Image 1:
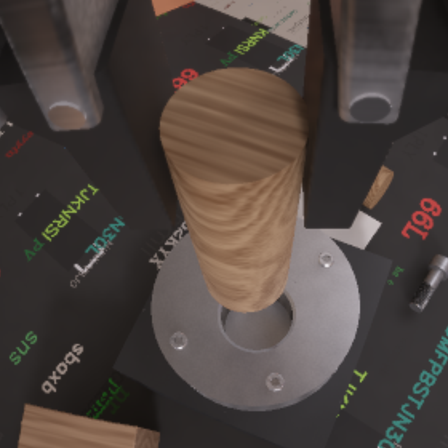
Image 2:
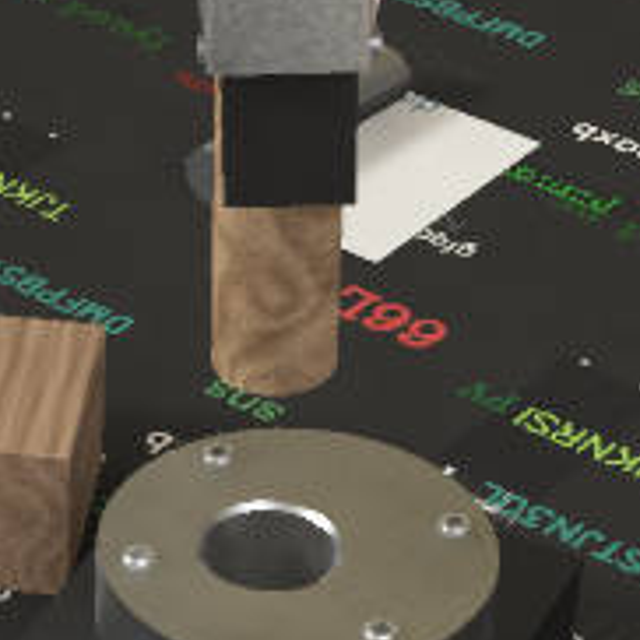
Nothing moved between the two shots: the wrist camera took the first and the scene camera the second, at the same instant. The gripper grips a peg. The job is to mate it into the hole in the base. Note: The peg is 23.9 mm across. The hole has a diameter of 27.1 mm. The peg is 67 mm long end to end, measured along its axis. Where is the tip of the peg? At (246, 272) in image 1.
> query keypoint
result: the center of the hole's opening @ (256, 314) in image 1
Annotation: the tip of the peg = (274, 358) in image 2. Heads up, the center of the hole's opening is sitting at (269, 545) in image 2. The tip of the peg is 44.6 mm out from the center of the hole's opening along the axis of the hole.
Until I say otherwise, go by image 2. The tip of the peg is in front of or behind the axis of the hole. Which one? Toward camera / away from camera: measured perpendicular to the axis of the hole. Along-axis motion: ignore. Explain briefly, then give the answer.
Image 2: lower end at (274, 358), hole at (269, 545)
Image 1: lower end at (246, 272), hole at (256, 314)
Let g be the gap along the axis, d the offset away from image 2's camera, and s the offset to the right in image 2
s ≈ -1.6 mm
In image 2 it looks 36.0 mm out along the axis: 0.79 g + 0.61 d = 36.0
In image 1 it looks -1.4 mm across the axis (right is positive): -0.99 d + 0.16 s = -1.4
Solving: g = 44.7 mm, d = 1.2 mm
Final answer: Behind

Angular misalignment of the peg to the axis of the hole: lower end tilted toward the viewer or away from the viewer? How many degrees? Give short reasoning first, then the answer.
Lower end at (274, 358)
30 mm back along its center line: (277, 227)
If it were straight, that would be at (283, 225)
The difference has a component of 2.6 px toward the viewer
At about 2.89 px/mm, that's 2.6 / 2.89 = 0.9 mm
Its top leans asin(0.9 / 30) = 2° that way, so its lower end points away from the viewer
Final answer: 2° away

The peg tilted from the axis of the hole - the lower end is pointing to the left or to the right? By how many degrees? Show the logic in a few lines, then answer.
Lower end at (274, 358)
30 mm back along its center line: (277, 227)
If it were straight, that would be at (283, 225)
The difference has a component of 5.3 px to the left
At about 5.4 px/mm, that's 5.3 / 5.4 = 1.0 mm
Its top leans asin(1.0 / 30) = 2° that way, so its lower end points to the right
Final answer: 2° right
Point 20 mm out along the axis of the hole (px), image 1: (254, 296)
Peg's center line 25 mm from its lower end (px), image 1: (242, 234)
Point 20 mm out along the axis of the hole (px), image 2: (274, 465)
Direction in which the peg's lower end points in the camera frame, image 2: [0.07, 0.74, 0.66]
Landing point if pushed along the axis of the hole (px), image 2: (261, 541)
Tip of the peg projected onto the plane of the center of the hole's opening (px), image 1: (253, 318)

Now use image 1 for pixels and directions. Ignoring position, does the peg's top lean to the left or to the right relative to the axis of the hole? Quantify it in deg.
1° right
